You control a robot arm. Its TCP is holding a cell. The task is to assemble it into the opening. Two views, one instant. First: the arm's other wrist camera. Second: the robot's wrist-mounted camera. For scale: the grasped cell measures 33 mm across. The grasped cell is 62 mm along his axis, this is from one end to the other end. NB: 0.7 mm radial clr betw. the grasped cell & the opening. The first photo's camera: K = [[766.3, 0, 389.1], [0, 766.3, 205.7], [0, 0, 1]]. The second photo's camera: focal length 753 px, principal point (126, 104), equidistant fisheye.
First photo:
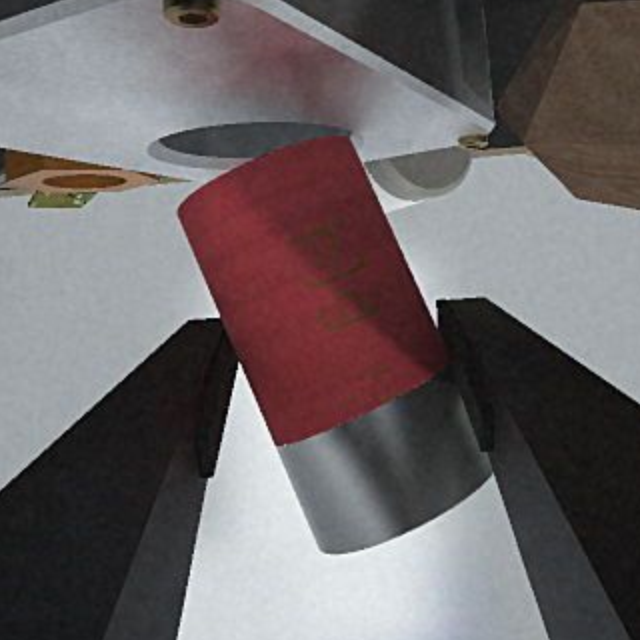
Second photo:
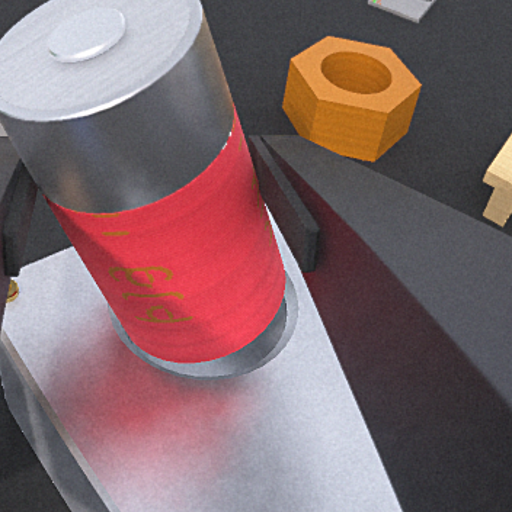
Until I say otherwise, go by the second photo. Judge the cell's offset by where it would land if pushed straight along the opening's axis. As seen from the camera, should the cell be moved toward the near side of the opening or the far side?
far
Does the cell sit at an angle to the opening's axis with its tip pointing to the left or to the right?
Right
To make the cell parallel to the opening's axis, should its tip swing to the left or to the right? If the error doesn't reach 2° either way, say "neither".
Left
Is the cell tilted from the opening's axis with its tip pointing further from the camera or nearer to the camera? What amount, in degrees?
5° further
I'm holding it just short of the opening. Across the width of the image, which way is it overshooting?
To the left.
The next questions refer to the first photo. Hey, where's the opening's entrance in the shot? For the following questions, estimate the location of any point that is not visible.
(258, 148)
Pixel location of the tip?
(265, 176)
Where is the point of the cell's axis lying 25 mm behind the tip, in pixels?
(322, 306)
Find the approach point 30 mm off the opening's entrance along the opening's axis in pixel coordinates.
(267, 316)
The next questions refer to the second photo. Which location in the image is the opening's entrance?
(203, 299)
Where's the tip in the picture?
(201, 290)
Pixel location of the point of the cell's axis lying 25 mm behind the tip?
(163, 206)
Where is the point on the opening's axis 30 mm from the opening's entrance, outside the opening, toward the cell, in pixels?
(219, 192)
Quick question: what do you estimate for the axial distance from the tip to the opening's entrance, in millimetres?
5.5
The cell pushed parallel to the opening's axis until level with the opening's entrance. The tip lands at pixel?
(198, 307)
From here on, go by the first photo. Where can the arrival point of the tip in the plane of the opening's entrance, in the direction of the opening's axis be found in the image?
(263, 146)
